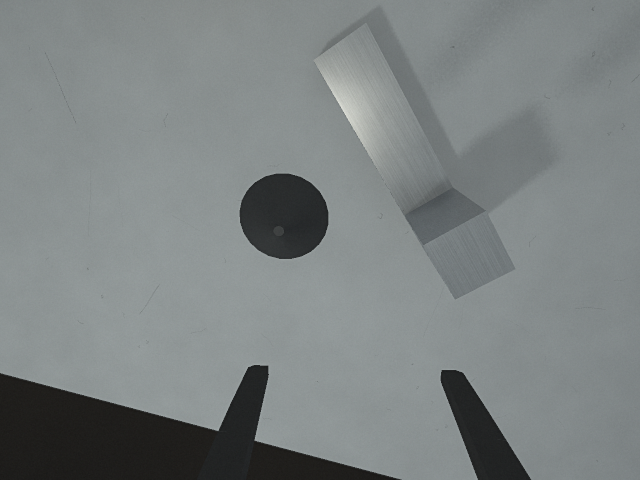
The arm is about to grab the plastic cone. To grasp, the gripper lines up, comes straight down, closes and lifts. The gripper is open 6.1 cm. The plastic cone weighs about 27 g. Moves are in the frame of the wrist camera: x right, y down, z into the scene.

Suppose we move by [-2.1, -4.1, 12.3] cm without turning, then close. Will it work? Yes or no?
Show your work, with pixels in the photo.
Open fingertips: [263, 247] and [352, 248]
Their height above the table: 0.7 cm
Way in: a finger hits the plastic cone at [262, 245].
Answer: No
